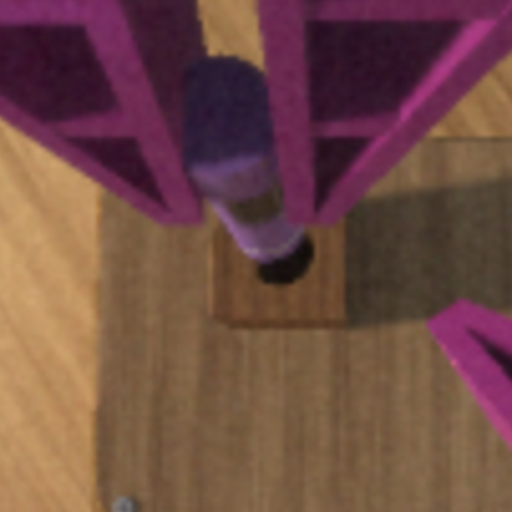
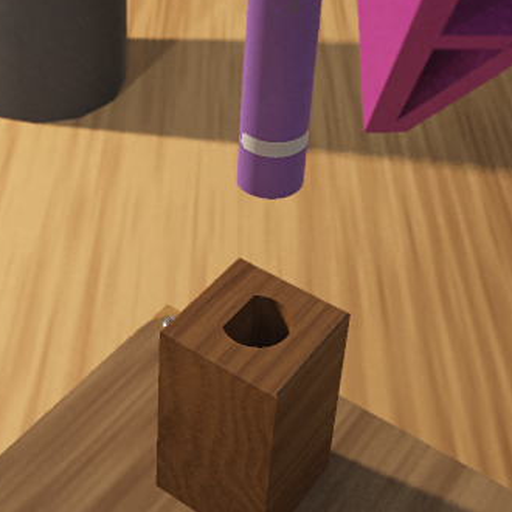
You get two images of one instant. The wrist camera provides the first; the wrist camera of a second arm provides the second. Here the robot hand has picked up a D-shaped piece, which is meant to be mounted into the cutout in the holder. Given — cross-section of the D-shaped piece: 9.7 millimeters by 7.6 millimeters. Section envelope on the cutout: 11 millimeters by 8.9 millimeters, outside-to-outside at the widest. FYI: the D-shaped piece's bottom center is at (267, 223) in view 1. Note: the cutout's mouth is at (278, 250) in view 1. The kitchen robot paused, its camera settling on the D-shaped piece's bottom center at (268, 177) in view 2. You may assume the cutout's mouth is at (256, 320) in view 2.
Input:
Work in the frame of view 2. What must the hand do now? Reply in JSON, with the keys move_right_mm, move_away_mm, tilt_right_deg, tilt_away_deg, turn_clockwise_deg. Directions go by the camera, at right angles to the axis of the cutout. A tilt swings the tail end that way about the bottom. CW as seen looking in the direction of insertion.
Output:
{"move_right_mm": 0.0, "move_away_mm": -0.4, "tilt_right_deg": 0, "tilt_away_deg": 0, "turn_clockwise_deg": 0}
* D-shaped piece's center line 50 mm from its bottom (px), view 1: (233, 146)
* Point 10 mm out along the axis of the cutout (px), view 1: (275, 242)
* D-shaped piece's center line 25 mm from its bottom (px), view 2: (281, 21)
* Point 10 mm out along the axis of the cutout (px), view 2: (260, 271)
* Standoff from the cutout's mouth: 27.2 mm
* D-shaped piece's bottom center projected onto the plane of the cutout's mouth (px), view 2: (256, 319)
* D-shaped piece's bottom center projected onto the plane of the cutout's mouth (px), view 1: (277, 248)
